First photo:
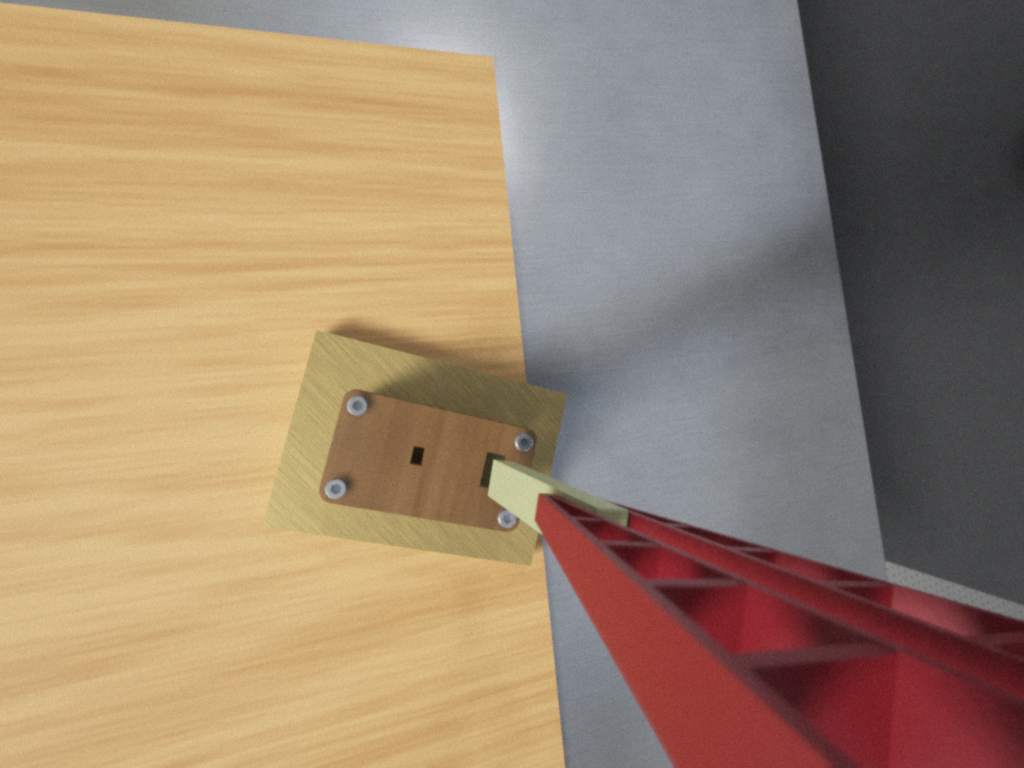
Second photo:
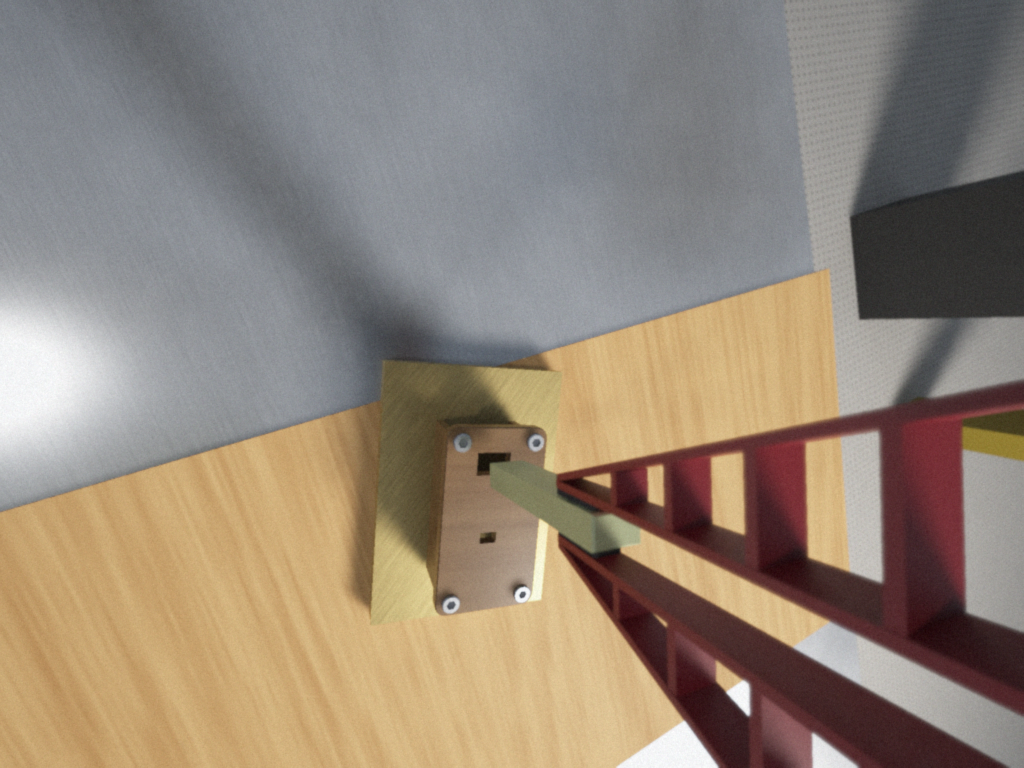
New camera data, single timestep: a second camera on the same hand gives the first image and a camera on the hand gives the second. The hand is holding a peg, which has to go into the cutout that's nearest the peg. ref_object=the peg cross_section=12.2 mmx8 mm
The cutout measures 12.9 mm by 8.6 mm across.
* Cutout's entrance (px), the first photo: (494, 471)
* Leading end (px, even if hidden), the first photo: (501, 478)
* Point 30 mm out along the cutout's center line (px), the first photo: (516, 486)
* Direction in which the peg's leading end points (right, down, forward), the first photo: [-0.37, 0.01, 0.93]
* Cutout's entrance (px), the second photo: (493, 463)
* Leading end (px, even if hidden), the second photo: (506, 473)
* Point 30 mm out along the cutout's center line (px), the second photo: (525, 492)
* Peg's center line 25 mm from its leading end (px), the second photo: (537, 488)
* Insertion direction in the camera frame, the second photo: [-0.36, -0.12, 0.92]
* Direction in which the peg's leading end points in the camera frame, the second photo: [-0.37, 0.01, 0.93]
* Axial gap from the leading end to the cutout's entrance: 11.1 mm
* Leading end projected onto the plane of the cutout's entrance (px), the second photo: (495, 463)
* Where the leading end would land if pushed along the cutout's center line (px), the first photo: (494, 473)

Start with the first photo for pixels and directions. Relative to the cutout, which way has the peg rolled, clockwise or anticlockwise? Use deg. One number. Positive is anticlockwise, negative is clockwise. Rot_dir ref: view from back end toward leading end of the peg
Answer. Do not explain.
4

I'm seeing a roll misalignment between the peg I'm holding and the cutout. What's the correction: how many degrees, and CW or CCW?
4° CW

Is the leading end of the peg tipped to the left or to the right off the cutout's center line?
Left

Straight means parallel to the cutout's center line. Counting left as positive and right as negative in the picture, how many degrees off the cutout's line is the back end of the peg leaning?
-7°

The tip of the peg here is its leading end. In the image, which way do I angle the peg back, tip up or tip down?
Tip down

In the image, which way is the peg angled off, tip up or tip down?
Tip up

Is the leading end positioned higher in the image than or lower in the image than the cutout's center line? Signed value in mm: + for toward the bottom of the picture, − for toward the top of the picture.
0.7

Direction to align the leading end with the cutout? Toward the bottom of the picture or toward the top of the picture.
Up
